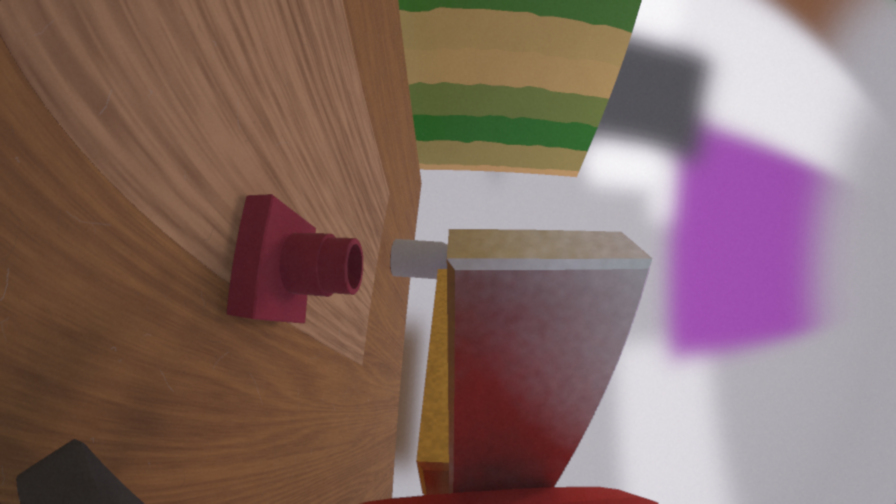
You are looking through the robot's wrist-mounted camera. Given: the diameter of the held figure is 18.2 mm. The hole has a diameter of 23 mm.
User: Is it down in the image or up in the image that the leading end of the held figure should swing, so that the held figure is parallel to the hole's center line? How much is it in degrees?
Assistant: down, 2 deg
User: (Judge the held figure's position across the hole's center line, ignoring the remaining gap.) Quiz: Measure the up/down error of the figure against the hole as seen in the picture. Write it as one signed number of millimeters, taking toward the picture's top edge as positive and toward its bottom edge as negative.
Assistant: +5.3 mm
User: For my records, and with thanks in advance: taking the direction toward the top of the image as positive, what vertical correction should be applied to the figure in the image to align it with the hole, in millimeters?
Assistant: -5.3 mm
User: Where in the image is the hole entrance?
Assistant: [355, 266]
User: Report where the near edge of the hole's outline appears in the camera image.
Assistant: [347, 266]
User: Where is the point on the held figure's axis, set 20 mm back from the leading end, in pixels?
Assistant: [434, 260]
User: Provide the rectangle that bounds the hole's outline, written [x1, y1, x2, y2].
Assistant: [347, 243, 362, 289]
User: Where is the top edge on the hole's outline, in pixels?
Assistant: [356, 243]
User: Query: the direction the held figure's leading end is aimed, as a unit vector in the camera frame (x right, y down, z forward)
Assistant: [-1.00, -0.07, 0.06]
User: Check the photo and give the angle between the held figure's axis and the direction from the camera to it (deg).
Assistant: 77 deg
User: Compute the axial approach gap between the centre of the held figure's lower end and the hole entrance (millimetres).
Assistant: 20.5 mm
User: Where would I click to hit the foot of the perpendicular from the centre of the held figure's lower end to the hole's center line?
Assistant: [394, 268]
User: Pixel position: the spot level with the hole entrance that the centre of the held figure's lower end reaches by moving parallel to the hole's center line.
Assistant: [354, 255]
